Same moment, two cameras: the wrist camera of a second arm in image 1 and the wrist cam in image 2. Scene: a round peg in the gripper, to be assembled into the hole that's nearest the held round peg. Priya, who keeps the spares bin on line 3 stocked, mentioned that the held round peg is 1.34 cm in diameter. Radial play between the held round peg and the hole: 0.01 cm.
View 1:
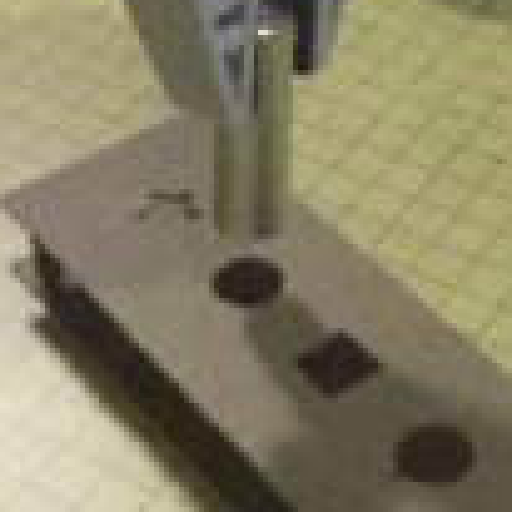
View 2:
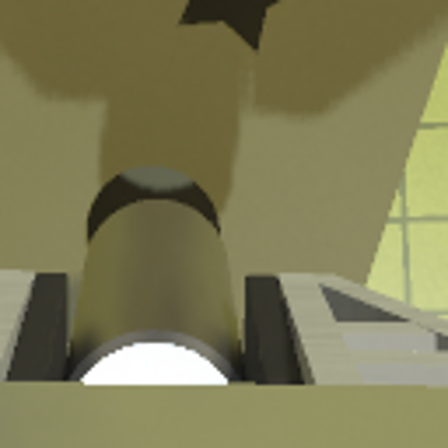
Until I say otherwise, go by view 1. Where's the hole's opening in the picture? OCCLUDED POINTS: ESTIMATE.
(248, 282)
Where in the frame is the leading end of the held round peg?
(251, 221)
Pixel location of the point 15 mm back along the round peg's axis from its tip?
(252, 152)
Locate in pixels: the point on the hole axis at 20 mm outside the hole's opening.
(243, 198)
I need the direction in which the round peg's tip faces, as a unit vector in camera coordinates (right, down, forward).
[-0.05, 0.83, 0.55]
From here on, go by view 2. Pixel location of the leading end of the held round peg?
(156, 269)
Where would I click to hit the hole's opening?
(152, 233)
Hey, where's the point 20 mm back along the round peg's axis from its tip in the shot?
(155, 332)
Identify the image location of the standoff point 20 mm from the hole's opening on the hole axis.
(129, 286)
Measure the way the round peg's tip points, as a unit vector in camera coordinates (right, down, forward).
[-0.02, 0.00, 1.00]
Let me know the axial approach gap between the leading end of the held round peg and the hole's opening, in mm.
13
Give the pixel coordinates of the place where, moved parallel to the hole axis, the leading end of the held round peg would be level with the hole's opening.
(170, 235)
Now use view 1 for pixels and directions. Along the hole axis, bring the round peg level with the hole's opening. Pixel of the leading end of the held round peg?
(254, 276)
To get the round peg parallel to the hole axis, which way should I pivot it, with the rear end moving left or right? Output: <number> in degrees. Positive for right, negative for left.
-3
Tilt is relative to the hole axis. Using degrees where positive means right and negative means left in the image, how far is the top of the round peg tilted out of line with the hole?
3°
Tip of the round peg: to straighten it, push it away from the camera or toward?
Away
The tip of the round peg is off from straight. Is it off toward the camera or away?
toward
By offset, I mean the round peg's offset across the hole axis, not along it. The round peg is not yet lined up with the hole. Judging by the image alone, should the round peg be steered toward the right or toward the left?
Toward the left
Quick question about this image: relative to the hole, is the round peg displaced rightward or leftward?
It's displaced rightward.
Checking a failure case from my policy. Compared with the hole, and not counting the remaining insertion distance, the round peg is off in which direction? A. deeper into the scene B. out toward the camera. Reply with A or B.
A
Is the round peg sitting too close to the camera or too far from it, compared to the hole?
Too far
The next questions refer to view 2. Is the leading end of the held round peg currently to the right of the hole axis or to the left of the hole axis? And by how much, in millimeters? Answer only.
2 mm right
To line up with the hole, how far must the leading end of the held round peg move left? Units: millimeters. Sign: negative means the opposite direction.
2
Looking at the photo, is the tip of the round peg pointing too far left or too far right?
It's pointing too far left.
